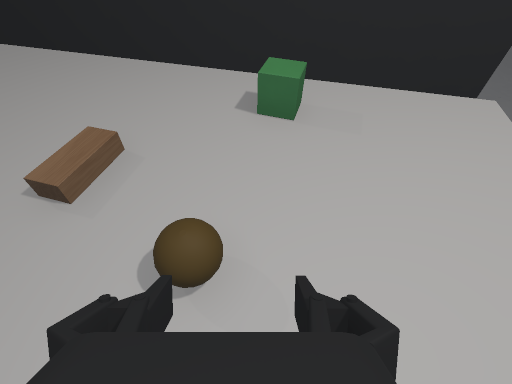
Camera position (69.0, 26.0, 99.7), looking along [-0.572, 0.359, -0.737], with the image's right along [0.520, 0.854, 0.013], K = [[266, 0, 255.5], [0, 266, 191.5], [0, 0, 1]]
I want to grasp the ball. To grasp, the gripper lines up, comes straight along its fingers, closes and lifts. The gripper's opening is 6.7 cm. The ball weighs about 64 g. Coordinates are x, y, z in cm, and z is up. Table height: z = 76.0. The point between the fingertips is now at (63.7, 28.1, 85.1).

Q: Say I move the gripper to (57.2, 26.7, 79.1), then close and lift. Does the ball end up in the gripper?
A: Yes.

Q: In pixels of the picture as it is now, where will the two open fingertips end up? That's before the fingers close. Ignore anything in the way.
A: (144, 265) and (225, 265)
